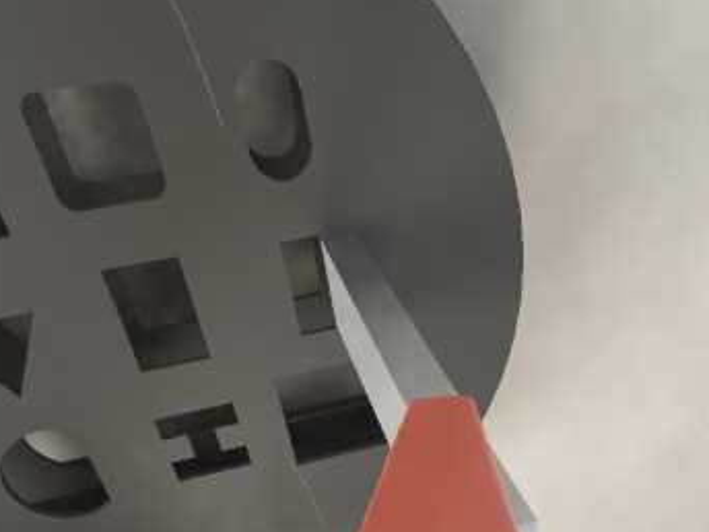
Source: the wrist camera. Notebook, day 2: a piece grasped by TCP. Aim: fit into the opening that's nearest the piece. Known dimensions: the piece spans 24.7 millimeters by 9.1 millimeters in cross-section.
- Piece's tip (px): (345, 280)
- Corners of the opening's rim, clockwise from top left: (279, 242), (320, 235), (338, 328), (301, 336)
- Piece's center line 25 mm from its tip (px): (365, 319)
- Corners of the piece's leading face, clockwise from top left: (320, 237), (354, 231), (368, 318), (336, 325)
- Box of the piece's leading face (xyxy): [320, 231, 368, 325]
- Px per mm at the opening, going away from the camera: 3.7
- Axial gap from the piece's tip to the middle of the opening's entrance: 1 mm
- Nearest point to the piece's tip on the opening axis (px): (310, 288)
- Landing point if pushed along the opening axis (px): (344, 279)

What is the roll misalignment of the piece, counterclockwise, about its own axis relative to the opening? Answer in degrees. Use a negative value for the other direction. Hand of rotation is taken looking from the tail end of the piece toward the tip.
0

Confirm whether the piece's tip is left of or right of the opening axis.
Right

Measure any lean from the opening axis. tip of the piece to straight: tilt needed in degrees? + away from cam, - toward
+2°

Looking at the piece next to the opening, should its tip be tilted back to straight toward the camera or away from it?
Its tip should be tilted back away from the camera.
